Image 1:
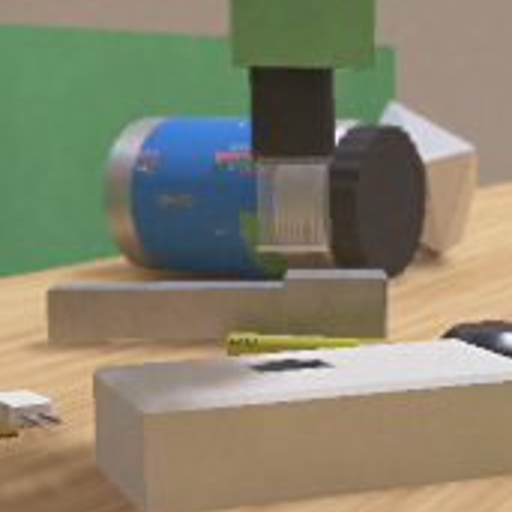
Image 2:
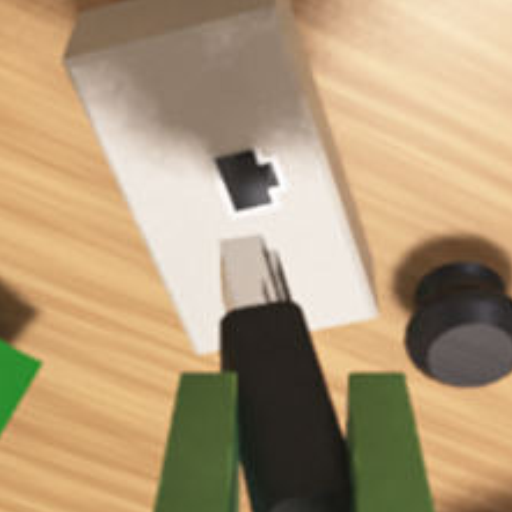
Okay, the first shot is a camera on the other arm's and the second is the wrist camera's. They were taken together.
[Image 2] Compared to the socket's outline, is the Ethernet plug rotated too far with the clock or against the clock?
with
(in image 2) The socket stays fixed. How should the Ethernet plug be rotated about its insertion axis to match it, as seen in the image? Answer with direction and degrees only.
counterclockwise 16 degrees
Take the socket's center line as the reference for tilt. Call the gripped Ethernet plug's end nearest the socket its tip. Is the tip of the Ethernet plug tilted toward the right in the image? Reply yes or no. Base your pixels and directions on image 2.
no
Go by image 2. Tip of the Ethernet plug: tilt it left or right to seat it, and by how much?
Right by 13°
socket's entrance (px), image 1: (291,366)
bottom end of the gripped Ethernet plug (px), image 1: (294,249)
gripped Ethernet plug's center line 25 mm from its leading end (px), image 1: (291,100)
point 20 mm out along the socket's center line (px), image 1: (289,247)
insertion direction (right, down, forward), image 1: [0.00, 0.99, 0.14]
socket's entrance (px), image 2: (244,181)
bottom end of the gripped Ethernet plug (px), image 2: (241,265)
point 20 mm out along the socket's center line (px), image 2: (239,262)
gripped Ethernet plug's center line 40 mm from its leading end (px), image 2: (301,491)
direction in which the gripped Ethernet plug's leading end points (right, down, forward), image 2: [-0.21, -0.48, 0.85]
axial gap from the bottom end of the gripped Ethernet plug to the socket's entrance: 20 mm
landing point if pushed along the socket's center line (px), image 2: (245,185)
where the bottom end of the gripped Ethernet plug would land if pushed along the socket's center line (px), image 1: (296,365)
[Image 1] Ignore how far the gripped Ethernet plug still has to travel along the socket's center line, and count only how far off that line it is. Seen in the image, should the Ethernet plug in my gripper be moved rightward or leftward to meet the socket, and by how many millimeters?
Leftward, 1 mm
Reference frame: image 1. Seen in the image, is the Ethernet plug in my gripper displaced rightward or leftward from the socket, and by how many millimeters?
Rightward, 1 mm
